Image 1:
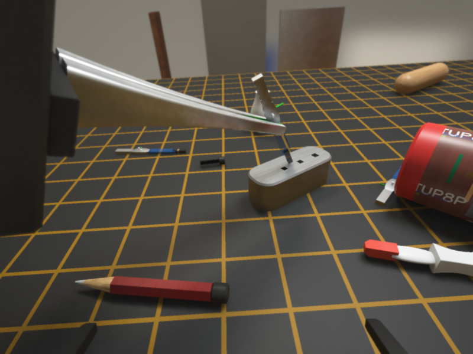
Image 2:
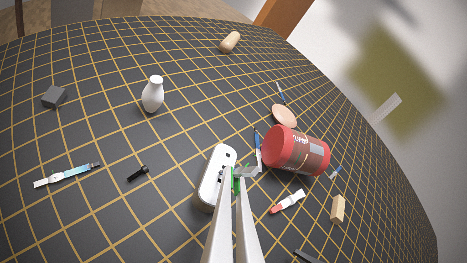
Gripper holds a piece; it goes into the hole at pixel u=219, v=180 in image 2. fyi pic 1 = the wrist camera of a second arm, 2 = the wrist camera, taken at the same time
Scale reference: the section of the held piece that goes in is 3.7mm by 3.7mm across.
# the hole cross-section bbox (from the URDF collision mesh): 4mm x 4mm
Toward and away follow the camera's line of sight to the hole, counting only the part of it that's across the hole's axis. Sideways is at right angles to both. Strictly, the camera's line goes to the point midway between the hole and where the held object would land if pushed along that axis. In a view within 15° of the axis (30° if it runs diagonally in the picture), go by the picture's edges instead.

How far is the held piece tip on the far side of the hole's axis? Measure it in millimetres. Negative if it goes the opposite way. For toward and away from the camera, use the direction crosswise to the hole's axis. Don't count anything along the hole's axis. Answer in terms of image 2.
6.2

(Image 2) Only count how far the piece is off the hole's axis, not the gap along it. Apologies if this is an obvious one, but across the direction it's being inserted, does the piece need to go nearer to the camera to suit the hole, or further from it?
nearer

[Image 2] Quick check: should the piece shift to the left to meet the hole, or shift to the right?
It should shift to the right.

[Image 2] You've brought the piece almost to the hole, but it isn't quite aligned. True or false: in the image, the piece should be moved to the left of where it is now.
False

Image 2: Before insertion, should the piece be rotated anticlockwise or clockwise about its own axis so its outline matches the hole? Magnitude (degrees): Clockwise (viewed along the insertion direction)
Can't tell exactly from this view: somewhere between 29° clockwise and 30° anticlockwise. I'd look again from closer, or from another side.

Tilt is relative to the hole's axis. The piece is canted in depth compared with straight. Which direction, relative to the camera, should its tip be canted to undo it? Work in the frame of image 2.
Toward the camera

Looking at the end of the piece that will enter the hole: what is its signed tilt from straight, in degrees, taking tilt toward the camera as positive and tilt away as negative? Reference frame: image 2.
-24°

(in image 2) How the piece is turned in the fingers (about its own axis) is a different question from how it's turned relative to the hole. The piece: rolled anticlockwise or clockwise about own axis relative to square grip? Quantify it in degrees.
Can't tell exactly from this view: probably between 48° clockwise and 11° anticlockwise. I'd look again from closer, or from another side.

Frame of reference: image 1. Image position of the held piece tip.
[289, 161]

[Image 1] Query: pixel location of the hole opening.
[284, 168]

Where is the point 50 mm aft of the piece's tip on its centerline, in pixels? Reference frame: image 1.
[270, 112]

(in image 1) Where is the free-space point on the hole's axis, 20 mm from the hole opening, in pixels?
[285, 144]

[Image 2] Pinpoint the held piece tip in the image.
[220, 172]

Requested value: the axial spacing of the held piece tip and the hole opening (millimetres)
2.3 mm

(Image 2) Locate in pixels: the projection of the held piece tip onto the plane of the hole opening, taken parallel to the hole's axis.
[219, 173]

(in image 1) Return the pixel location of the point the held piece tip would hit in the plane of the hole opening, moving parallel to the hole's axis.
[289, 163]

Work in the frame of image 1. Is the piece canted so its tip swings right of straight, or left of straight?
Right

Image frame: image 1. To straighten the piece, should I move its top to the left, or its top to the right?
Top to the right
